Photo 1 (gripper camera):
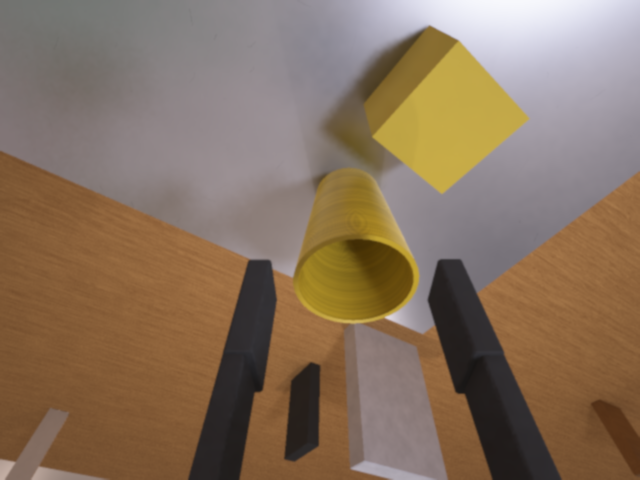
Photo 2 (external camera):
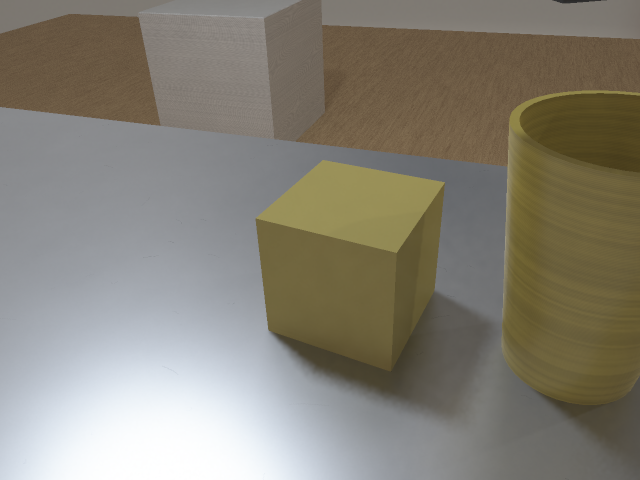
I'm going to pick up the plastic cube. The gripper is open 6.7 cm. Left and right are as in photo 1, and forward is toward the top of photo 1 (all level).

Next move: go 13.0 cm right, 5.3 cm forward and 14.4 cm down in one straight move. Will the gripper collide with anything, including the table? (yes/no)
yes
